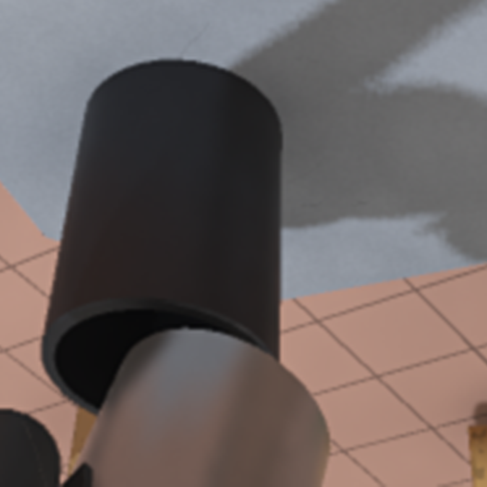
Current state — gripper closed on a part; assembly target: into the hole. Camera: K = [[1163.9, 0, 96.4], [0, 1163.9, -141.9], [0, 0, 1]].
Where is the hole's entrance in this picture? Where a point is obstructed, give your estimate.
[158, 371]
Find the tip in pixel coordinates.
[225, 404]
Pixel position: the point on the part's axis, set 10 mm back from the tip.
[203, 467]
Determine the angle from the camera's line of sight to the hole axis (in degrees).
60
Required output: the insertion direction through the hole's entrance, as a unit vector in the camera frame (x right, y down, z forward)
[0.13, -0.58, 0.80]
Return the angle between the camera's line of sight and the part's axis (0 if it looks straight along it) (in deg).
51
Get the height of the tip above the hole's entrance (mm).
5.4
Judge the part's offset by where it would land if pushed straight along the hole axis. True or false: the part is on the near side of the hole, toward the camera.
True
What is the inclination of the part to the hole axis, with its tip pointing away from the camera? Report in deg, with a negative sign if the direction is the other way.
11
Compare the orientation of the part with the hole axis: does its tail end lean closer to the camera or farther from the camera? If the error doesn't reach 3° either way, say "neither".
Closer
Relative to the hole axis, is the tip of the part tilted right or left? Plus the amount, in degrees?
14° right
